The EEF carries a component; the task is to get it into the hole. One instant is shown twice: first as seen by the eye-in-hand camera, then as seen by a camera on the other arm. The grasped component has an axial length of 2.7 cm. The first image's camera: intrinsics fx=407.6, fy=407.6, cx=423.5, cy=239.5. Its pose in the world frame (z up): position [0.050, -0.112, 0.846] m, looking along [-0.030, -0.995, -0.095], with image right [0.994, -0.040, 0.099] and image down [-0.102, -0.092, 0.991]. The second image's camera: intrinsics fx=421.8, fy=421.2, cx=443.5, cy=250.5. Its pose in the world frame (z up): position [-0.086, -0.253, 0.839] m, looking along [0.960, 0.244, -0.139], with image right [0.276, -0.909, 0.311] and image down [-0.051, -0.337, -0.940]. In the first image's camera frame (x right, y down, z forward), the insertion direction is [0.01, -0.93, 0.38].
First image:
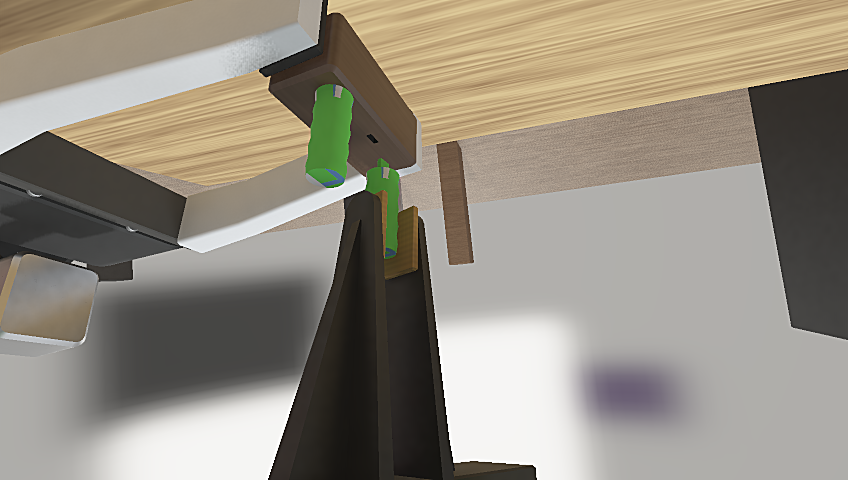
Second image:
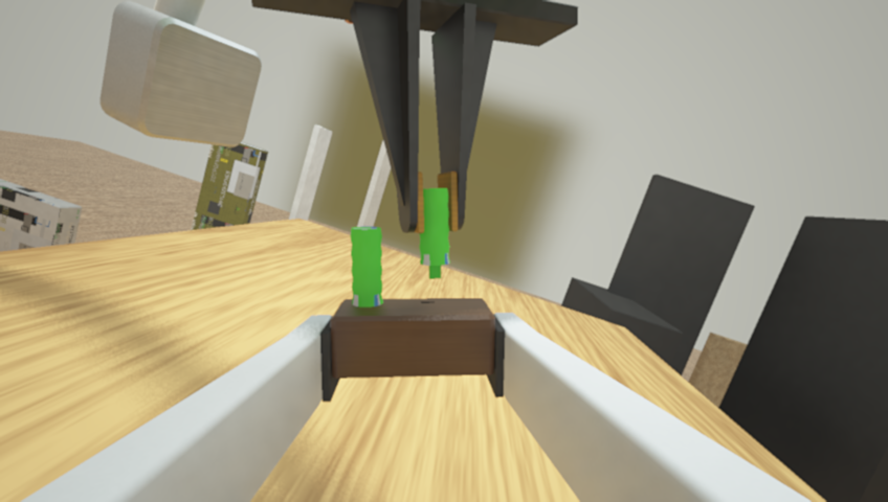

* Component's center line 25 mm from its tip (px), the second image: [433, 196]
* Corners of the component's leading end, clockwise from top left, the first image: [377, 159], [381, 157], [389, 164], [385, 165]
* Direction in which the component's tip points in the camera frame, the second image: [0.02, 0.99, 0.13]
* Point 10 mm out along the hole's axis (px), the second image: [427, 269]
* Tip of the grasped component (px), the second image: [435, 278]
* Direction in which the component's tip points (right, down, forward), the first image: [0.00, -0.91, 0.41]

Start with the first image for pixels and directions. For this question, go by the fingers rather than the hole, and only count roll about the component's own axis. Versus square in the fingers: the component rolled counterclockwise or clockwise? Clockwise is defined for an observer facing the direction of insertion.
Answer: Clockwise
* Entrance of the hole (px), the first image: [372, 138]

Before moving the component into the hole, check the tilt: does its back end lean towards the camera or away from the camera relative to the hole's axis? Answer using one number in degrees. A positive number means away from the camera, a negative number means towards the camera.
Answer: -2

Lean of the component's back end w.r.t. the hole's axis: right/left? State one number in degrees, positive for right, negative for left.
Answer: 0
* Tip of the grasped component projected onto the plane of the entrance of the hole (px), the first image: [384, 141]
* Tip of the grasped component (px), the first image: [383, 161]
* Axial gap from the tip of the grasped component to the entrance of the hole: 7 mm
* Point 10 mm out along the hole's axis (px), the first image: [370, 169]
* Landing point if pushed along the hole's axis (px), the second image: [435, 299]
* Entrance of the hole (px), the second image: [427, 302]
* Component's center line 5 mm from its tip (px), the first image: [382, 177]

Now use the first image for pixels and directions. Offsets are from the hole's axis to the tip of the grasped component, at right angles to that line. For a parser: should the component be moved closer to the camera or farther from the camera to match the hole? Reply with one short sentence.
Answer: It should be moved closer to the camera.

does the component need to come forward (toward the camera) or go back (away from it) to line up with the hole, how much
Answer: forward, 1 mm
